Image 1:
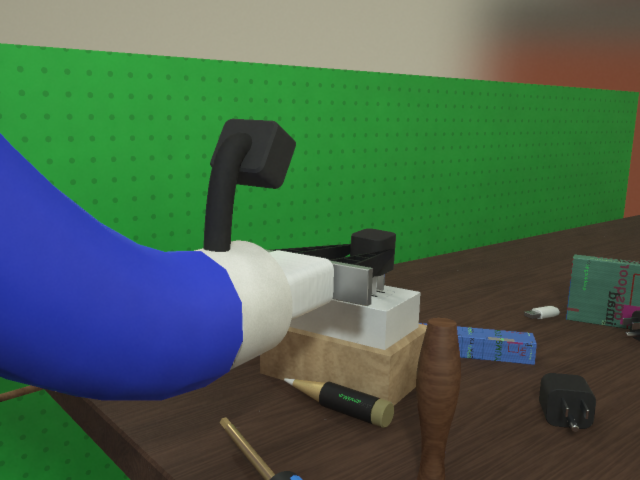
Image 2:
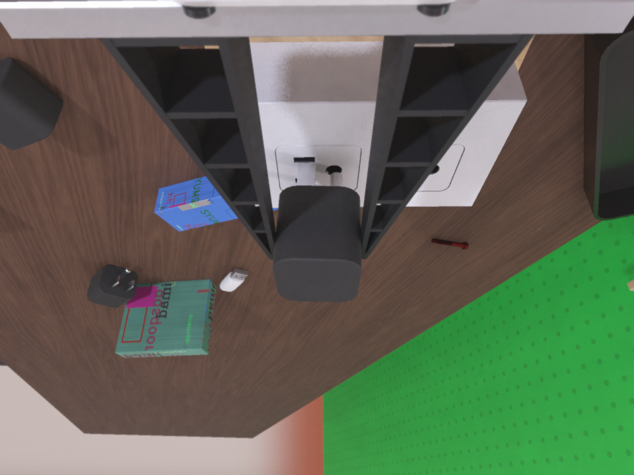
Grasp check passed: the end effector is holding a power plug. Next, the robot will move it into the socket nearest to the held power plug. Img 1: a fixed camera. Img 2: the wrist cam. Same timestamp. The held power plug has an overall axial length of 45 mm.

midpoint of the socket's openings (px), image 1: [370, 292]
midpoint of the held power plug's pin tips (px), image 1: [370, 290]
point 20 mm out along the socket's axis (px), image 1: [371, 267]
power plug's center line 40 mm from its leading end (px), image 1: [373, 240]
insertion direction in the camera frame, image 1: [-0.03, 0.98, 0.21]
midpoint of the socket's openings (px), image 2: [318, 170]
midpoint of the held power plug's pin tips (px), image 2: [320, 175]
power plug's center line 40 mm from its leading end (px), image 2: [317, 268]
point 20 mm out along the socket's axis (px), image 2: [318, 214]
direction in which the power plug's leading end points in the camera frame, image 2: [0.03, -0.85, 0.52]
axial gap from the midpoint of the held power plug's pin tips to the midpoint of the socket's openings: 1.5 mm
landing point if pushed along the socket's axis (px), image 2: [320, 171]
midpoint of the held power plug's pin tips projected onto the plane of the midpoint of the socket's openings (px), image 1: [370, 292]

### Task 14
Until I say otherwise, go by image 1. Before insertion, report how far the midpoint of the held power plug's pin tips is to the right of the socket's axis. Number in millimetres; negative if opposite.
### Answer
-0.5

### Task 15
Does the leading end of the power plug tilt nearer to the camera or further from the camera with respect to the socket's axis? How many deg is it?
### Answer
further, 2°

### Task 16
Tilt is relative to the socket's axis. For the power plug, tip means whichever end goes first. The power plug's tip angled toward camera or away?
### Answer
away

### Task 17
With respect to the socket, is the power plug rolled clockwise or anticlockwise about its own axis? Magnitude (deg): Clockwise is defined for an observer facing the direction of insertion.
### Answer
0°

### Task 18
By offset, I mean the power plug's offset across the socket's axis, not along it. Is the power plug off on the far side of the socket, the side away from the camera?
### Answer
Yes

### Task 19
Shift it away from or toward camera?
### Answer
Toward

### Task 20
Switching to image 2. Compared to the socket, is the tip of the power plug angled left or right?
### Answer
Right.

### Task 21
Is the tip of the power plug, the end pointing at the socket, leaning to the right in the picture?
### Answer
Yes
